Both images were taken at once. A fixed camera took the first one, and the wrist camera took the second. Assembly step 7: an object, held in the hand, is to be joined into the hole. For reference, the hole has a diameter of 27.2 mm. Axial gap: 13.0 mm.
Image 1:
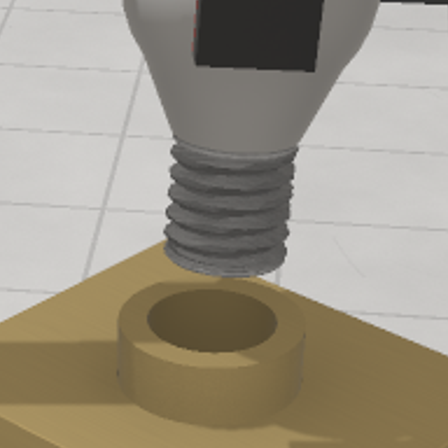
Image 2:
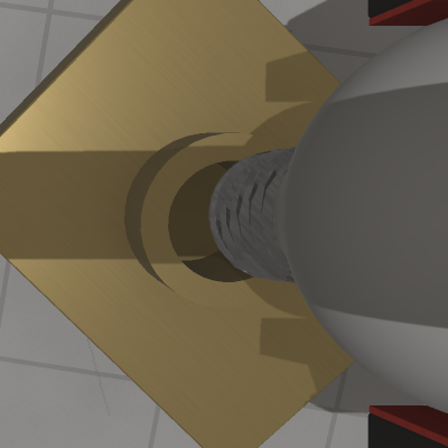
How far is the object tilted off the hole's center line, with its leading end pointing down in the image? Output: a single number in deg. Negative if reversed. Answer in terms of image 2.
7
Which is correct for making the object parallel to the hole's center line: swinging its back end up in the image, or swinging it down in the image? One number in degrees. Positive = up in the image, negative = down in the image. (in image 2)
-7
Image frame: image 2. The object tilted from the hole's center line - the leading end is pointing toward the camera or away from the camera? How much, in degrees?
toward, 1°
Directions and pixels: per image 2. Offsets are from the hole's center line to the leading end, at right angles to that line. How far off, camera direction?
1 mm too far from the camera.
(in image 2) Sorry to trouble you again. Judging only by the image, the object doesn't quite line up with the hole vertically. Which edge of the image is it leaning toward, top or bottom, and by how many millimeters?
Top, 4 mm
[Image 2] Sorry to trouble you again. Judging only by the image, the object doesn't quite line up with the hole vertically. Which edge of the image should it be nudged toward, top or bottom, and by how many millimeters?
Bottom, 4 mm
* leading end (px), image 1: (224, 256)
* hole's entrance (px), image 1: (212, 320)
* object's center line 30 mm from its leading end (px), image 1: (237, 112)
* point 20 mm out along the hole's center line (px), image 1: (216, 232)
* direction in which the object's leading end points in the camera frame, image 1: [-0.06, 0.86, 0.50]
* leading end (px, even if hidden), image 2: (269, 214)
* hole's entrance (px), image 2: (230, 221)
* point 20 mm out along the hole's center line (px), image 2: (274, 235)
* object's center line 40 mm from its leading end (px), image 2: (418, 215)
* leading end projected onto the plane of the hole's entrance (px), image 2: (241, 207)
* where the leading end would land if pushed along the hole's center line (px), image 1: (220, 312)
